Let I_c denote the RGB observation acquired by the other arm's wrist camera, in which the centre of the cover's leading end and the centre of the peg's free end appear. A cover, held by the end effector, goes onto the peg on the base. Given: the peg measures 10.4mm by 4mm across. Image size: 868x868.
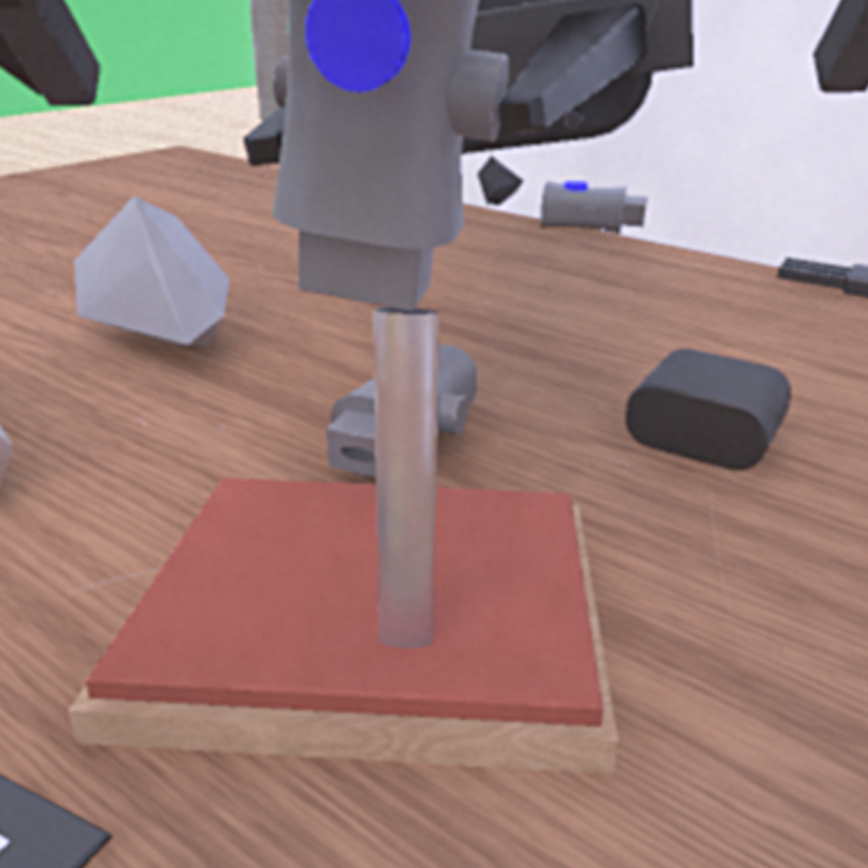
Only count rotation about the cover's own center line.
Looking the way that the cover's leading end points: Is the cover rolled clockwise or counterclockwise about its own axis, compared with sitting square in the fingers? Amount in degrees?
1° clockwise

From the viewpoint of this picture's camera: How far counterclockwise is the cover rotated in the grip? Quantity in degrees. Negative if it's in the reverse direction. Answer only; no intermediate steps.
-1

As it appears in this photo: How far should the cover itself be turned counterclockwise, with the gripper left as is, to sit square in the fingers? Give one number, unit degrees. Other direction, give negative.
1
